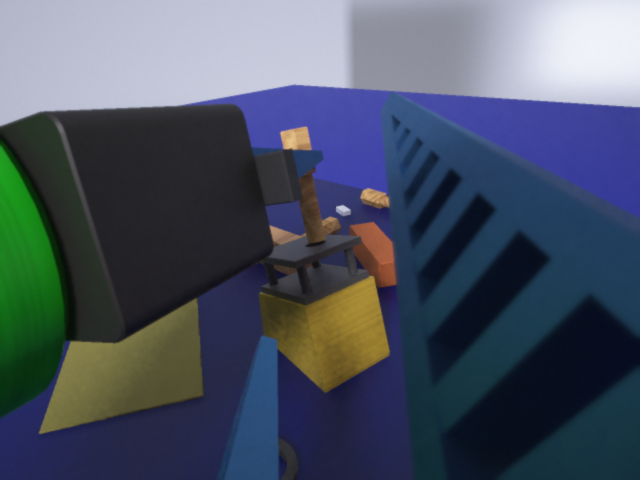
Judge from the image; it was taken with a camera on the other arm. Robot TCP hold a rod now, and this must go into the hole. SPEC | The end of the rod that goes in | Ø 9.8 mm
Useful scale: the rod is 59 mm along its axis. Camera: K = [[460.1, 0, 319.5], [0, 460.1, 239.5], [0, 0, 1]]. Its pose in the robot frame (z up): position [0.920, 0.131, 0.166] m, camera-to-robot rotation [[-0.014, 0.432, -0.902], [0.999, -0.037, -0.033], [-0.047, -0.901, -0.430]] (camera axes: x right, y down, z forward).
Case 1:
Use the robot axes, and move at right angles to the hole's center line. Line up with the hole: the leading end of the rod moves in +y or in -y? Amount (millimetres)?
1 mm -y

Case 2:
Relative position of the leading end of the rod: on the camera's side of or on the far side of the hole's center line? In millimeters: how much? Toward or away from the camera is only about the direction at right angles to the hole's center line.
Hard to tell from this view: somewhere between 7 mm to the camera's side and 5 mm to the far side. I'd look again from closer, or from another side.

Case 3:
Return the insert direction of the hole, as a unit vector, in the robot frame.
[0.23, 0.18, -0.96]

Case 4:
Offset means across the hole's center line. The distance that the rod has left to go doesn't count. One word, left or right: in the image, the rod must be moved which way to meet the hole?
left

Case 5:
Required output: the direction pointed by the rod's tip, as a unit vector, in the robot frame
[0.22, 0.16, -0.96]

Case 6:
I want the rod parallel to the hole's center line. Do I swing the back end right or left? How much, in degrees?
1° left

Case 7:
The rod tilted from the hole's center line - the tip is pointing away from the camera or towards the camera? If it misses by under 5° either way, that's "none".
none

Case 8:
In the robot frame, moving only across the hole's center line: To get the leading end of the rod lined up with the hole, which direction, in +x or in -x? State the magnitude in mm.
Hard to tell from this view: somewhere between 3 mm -x and 7 mm +x. A closer look or another angle would help.

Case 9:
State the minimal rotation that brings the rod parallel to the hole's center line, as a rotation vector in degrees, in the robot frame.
[1, -1, 0]
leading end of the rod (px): (316, 240)
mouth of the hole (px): (315, 243)
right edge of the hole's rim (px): (324, 241)
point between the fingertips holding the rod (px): (302, 158)
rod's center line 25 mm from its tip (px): (306, 194)
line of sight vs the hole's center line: 78°
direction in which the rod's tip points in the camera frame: [0.20, 0.96, 0.21]
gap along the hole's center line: 1 mm
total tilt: 1°
